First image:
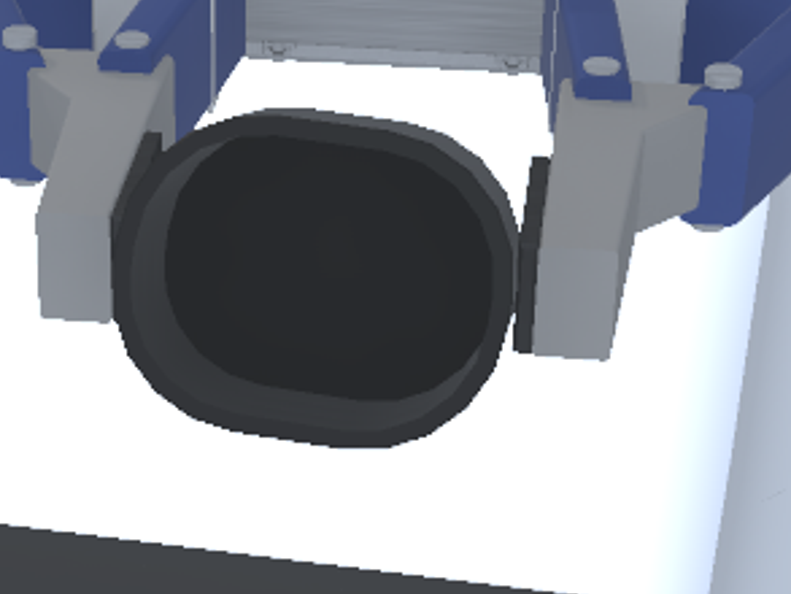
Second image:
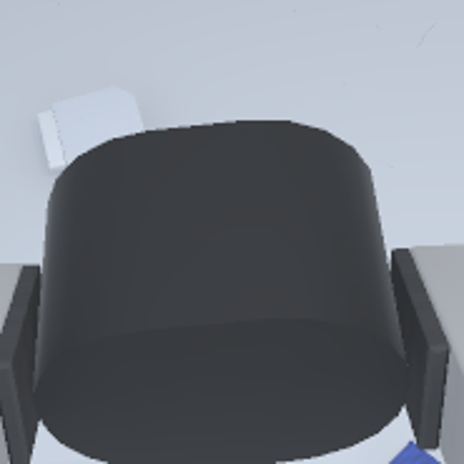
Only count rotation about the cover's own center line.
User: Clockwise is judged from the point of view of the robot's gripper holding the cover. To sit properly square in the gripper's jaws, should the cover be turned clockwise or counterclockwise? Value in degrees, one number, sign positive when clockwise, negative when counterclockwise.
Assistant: 4
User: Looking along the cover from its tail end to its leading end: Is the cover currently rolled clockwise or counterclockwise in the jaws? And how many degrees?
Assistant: counterclockwise, 4°
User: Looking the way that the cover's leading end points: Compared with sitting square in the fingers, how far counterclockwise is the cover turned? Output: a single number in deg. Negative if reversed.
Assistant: 4
